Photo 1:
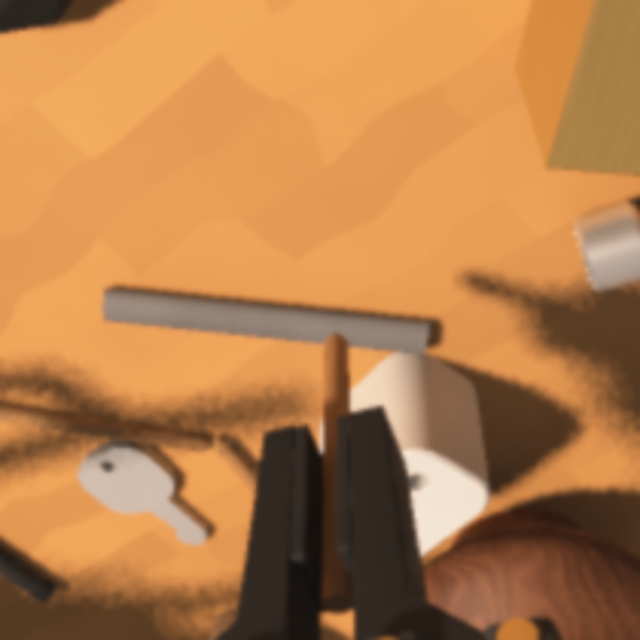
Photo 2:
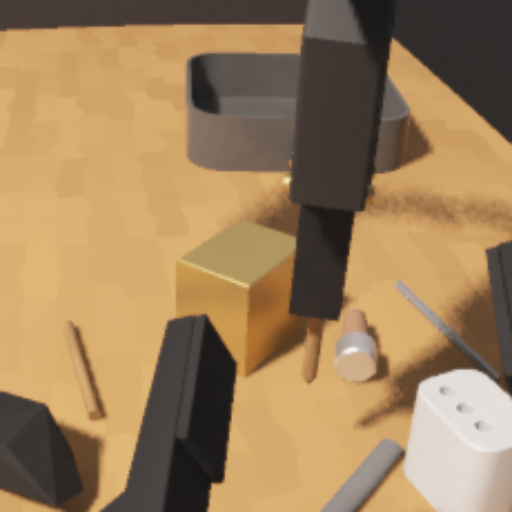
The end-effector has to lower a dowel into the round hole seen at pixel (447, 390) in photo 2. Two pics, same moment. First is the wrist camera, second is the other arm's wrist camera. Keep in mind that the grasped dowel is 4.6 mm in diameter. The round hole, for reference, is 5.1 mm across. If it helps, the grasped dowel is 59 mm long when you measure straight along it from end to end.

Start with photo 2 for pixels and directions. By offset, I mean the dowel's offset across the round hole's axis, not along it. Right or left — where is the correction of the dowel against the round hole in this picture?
Right
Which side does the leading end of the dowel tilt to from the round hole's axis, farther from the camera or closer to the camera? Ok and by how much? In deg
1° closer
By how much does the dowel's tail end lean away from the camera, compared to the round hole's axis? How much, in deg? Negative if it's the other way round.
+1
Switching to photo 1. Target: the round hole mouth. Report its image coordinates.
(418, 482)
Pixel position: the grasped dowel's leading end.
(336, 335)
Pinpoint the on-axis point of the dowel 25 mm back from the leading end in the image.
(336, 432)
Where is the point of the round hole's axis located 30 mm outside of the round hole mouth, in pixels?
(426, 601)
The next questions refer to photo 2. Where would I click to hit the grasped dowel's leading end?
(308, 382)
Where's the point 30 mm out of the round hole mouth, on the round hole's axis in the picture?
(464, 307)
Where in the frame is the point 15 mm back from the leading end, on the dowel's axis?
(313, 341)
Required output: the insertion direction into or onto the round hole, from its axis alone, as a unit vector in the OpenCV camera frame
[-0.05, 0.87, 0.48]
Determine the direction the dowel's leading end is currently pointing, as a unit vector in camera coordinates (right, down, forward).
[-0.08, 0.88, 0.47]
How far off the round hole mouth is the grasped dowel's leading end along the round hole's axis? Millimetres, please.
0.2 mm
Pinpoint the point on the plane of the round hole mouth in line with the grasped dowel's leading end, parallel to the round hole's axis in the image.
(308, 383)
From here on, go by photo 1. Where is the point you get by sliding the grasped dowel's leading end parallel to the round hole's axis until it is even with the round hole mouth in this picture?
(336, 334)
